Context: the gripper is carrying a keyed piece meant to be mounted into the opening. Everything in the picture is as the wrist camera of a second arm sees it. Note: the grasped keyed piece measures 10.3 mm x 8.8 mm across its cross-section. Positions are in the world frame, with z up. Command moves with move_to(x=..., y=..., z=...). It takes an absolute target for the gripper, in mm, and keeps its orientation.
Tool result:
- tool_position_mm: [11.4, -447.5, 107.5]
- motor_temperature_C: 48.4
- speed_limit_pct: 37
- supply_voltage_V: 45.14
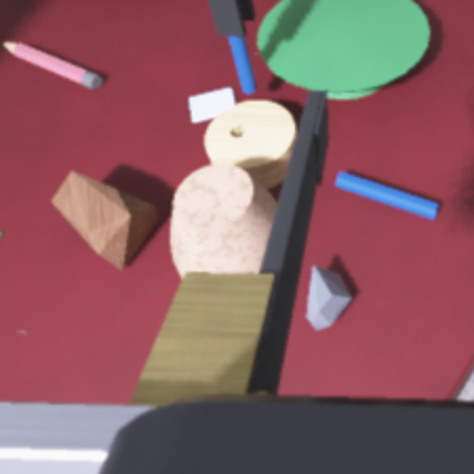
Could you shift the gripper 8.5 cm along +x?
move_to(x=96.4, y=-447.5, z=107.5)
